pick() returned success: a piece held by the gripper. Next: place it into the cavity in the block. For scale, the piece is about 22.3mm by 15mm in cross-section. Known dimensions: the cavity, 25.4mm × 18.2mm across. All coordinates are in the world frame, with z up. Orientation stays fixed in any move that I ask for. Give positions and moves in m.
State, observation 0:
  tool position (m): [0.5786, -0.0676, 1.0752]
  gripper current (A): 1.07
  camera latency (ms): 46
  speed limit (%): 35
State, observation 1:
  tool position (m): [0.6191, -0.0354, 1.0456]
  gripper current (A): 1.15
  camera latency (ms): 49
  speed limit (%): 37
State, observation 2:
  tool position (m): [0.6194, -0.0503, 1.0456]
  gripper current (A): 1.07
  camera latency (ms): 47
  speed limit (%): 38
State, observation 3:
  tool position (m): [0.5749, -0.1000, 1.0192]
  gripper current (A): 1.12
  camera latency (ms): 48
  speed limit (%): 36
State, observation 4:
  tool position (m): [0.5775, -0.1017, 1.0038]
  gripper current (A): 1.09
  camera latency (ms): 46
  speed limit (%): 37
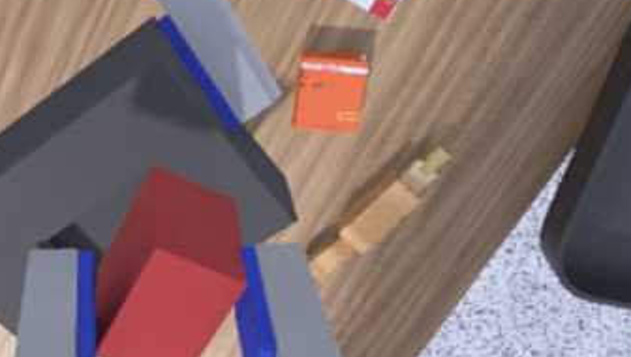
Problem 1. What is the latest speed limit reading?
37%

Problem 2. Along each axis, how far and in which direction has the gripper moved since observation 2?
[-0.0419, -0.0514, -0.0418]
